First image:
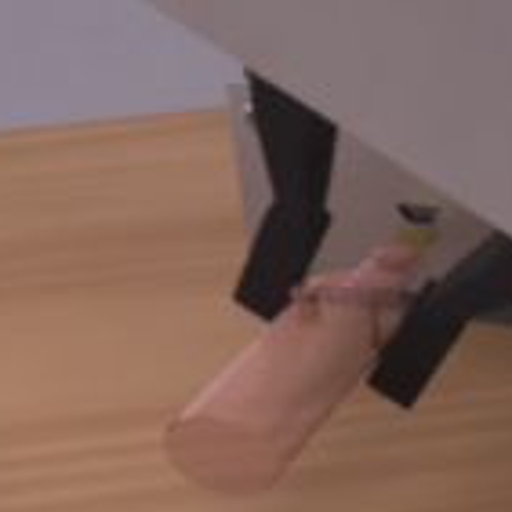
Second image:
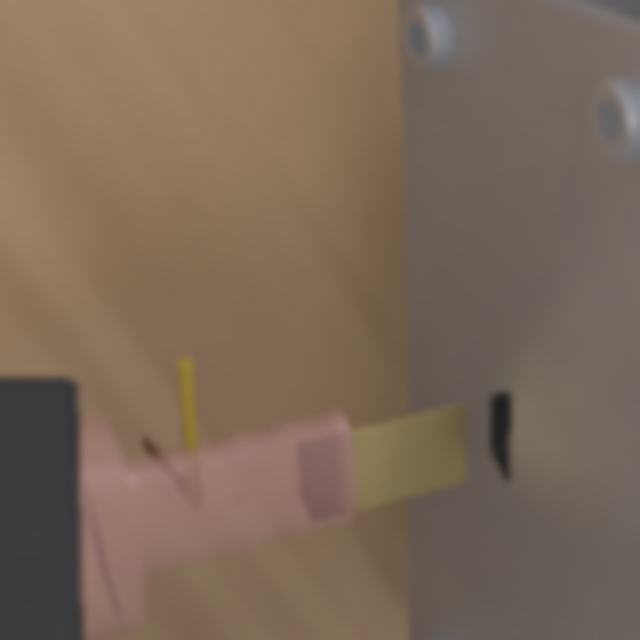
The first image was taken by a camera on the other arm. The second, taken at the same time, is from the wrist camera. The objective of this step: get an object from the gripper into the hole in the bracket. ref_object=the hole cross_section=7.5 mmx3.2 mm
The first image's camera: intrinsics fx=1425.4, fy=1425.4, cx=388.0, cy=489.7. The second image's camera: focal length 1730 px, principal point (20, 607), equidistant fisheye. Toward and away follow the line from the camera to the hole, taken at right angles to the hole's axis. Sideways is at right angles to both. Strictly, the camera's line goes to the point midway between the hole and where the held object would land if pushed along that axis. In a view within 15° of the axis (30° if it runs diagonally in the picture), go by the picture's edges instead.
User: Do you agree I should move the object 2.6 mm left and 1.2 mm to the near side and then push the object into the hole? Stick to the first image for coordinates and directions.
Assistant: Yes. It's already straight, so go ahead.
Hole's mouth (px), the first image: (418, 214)
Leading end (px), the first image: (421, 234)
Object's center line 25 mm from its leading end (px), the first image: (363, 298)
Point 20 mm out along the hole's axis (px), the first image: (373, 263)
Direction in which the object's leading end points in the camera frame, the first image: [0.38, -0.53, 0.76]
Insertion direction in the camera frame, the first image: [0.37, -0.53, 0.76]
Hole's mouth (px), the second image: (500, 431)
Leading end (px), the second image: (458, 437)
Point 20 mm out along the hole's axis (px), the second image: (259, 492)
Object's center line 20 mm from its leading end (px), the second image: (218, 497)
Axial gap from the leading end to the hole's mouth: 2.1 mm
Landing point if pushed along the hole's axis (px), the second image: (482, 431)
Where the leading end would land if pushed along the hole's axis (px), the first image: (425, 229)
